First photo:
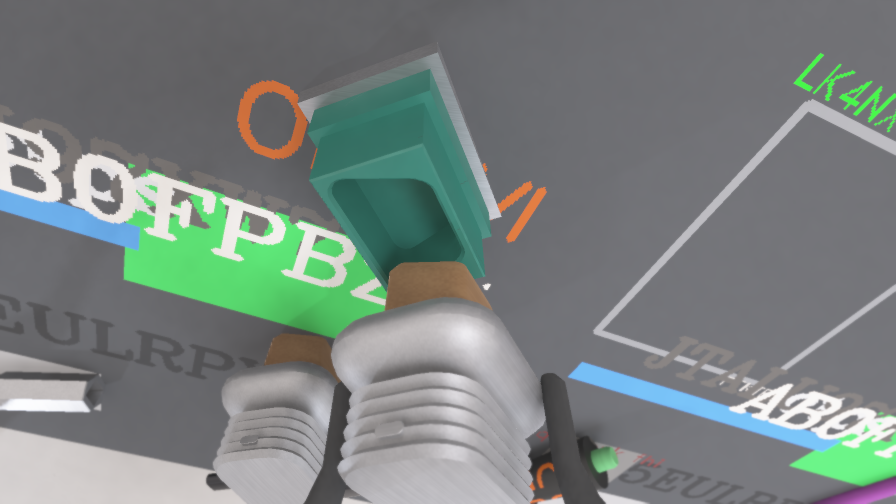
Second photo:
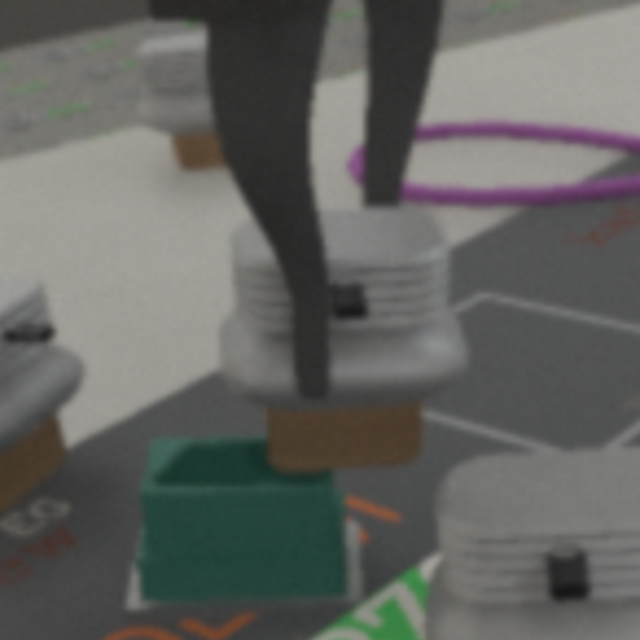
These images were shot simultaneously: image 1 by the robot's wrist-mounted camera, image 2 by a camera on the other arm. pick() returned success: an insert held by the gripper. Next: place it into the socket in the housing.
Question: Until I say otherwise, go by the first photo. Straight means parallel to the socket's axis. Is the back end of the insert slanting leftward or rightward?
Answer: It slants leftward.
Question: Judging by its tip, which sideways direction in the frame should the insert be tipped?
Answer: Left
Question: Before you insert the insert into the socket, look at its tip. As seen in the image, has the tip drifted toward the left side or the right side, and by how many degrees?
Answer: The right side, 3 degrees
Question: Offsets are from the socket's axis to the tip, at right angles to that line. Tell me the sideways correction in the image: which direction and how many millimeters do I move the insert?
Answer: Left, 10.1 mm
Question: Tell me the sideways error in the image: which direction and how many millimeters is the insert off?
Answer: Right, 10.1 mm
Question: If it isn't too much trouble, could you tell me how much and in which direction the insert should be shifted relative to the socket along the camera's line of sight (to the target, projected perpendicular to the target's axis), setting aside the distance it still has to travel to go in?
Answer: 18.2 mm toward the camera
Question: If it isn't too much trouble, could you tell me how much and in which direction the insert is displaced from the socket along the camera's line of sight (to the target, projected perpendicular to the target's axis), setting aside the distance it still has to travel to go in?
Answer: 18.2 mm away from the camera
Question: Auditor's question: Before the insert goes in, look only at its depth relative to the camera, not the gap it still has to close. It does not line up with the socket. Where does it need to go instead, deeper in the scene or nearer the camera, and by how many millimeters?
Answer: Nearer the camera, 18.2 mm
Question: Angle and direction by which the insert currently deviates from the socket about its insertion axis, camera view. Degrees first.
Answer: 4° counterclockwise
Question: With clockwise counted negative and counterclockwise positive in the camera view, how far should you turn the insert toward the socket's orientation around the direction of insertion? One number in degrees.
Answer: -4°
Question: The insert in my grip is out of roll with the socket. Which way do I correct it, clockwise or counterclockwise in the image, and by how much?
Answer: Clockwise, by 4°.
